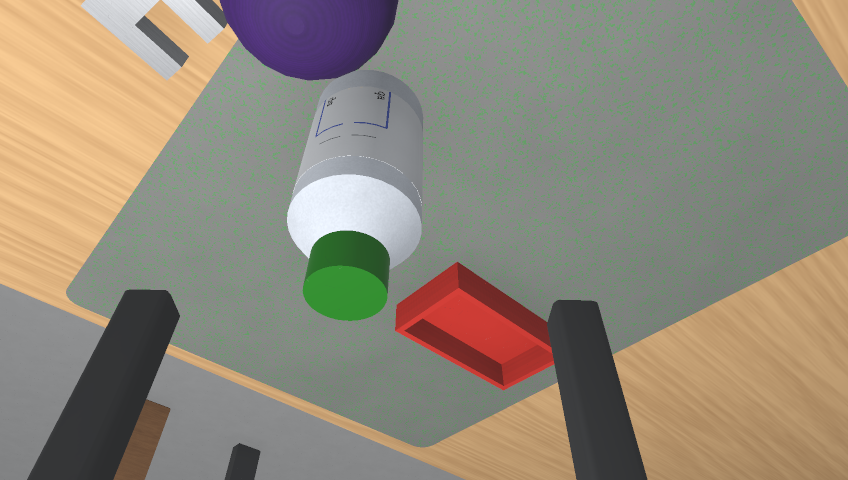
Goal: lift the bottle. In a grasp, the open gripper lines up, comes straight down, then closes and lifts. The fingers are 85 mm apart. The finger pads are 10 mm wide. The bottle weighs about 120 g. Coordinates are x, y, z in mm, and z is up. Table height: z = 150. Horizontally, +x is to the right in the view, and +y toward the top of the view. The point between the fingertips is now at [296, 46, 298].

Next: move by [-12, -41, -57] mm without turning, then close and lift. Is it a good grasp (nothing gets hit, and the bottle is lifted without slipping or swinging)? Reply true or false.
true

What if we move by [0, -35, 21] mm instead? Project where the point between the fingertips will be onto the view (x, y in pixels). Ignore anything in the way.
[367, 465]

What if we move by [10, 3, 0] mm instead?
[409, 299]

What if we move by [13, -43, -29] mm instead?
[423, 323]

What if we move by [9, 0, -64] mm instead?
[411, 147]
